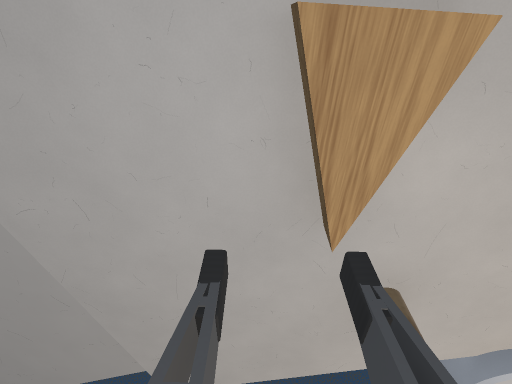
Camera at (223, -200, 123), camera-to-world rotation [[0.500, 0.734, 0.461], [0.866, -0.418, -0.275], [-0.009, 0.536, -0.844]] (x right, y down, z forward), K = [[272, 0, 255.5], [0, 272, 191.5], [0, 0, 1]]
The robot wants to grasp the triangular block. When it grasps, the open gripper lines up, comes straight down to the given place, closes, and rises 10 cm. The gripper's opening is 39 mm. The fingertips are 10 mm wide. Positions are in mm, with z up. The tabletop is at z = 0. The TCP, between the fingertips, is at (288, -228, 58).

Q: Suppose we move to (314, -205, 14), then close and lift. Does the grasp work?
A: Yes
